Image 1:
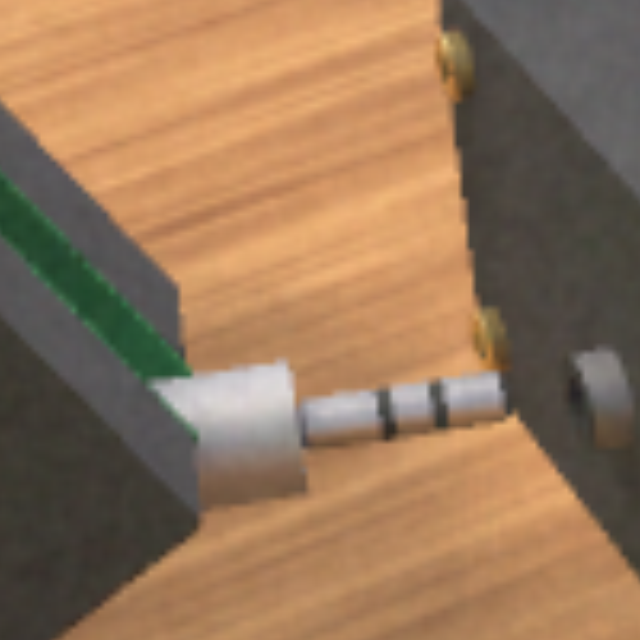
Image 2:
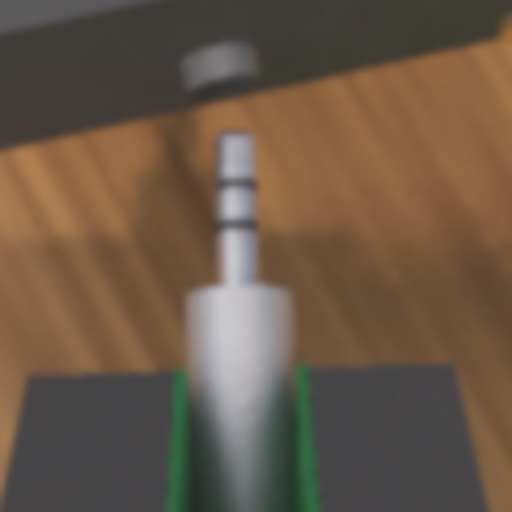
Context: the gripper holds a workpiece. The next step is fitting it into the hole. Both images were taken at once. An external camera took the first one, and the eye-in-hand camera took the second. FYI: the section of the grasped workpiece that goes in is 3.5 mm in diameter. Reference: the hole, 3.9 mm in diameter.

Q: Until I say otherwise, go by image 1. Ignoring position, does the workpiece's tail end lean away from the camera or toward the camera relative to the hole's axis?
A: Away
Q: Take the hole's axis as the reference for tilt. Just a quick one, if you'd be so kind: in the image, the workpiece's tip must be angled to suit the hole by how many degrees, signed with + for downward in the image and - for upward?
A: -5°
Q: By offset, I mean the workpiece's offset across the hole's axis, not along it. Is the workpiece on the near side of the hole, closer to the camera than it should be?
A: Yes
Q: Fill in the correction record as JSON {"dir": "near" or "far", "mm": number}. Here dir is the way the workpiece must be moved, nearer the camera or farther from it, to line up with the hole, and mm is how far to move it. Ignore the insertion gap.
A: {"dir": "far", "mm": 0.7}
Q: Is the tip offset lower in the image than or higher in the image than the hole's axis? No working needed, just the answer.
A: Higher
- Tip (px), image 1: (508, 394)
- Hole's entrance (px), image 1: (578, 405)
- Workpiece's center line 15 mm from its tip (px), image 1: (283, 430)
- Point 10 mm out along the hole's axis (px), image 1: (436, 440)
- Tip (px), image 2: (234, 133)
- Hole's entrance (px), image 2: (224, 88)
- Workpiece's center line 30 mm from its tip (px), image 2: (244, 485)
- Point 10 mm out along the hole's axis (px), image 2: (251, 198)
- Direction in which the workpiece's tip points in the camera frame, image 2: [-0.04, -0.99, 0.15]
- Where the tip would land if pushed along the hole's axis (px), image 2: (222, 82)
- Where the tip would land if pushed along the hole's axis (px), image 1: (575, 378)
